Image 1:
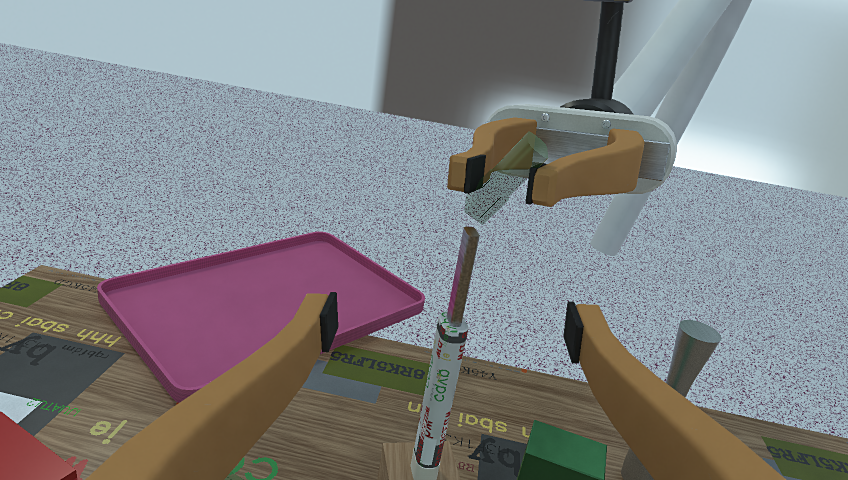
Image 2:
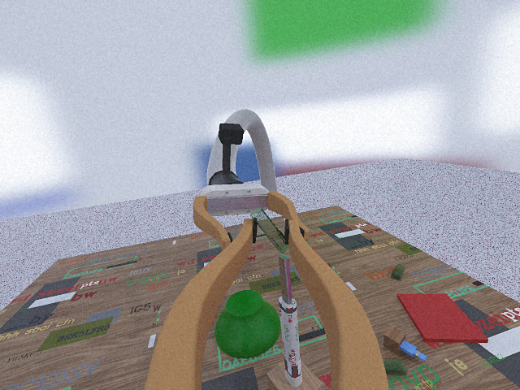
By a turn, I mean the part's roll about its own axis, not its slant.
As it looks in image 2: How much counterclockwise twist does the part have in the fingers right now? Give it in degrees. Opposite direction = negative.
24

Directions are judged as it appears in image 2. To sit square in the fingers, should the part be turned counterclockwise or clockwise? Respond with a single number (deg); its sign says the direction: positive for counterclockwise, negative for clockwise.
-24

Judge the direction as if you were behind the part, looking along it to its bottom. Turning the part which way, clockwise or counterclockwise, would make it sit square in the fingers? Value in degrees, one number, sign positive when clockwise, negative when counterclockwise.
24
